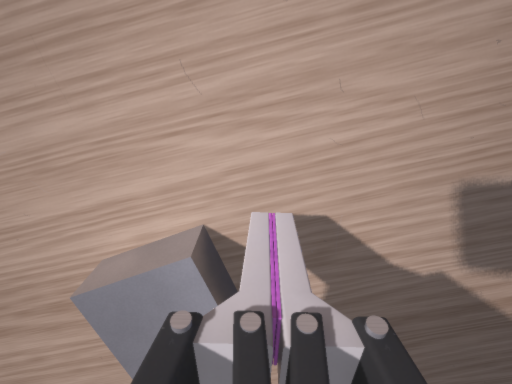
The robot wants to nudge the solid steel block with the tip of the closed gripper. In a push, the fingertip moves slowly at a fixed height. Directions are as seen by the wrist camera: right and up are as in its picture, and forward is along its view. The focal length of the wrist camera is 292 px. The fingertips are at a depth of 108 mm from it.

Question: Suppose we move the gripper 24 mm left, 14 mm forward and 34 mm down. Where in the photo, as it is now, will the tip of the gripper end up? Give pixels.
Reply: (212, 311)

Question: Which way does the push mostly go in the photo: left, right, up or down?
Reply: down

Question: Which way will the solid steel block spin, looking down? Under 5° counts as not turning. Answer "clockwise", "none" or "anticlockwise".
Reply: clockwise
